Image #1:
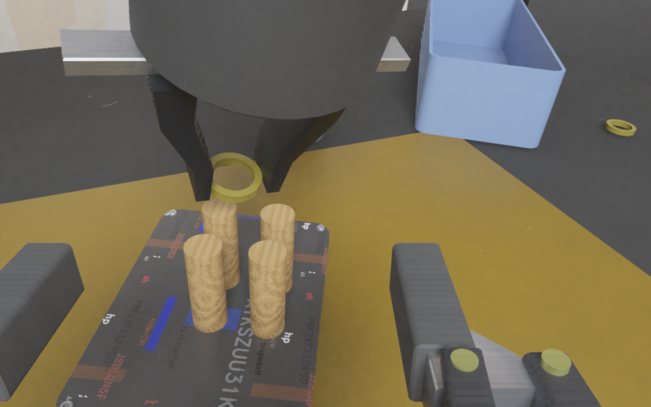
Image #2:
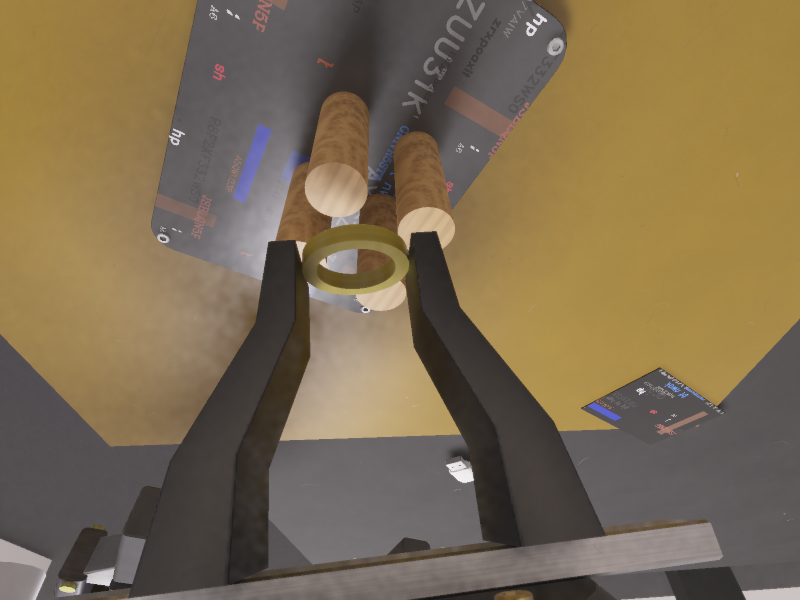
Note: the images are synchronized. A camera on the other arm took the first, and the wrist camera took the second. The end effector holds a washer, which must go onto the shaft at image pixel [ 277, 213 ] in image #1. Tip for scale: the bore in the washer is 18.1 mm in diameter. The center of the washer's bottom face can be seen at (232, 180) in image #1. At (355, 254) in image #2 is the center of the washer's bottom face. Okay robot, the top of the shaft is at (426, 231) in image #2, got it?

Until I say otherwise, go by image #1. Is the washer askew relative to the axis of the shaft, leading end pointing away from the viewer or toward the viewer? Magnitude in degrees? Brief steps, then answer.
Leading end at (232, 180)
10 mm back along its center line: (235, 164)
If it were straight, that would be at (230, 160)
The difference has a component of 3.5 px toward the viewer
At about 1.26 px/mm, that's 3.5 / 1.26 = 2.8 mm
Its back end leans asin(2.8 / 10) = 16° that way, so its leading end points away from the viewer
So: 16° away
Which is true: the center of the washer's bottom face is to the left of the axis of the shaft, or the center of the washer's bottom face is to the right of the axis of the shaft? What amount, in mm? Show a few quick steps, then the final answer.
Leading end at (232, 180), shaft at (277, 213)
Gap along the axis ≈ 17.6 mm
Pushed straight on, it lands at (233, 213)
Its miss has a component of 43.9 px to the left
Scale that way ≈ 2.25 px/mm
Offset = 43.9 / 2.25 = 19.5 mm
So: 19.5 mm left
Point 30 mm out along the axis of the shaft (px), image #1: (278, 156)
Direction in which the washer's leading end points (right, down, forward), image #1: [-0.27, 0.60, 0.76]
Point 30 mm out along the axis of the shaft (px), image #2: (436, 311)
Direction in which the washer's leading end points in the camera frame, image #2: [-0.11, -0.89, 0.44]
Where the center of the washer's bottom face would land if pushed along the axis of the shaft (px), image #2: (357, 211)
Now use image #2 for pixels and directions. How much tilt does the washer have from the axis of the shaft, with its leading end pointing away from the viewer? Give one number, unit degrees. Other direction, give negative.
-19
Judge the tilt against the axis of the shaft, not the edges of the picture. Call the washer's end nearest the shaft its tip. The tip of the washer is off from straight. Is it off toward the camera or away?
toward
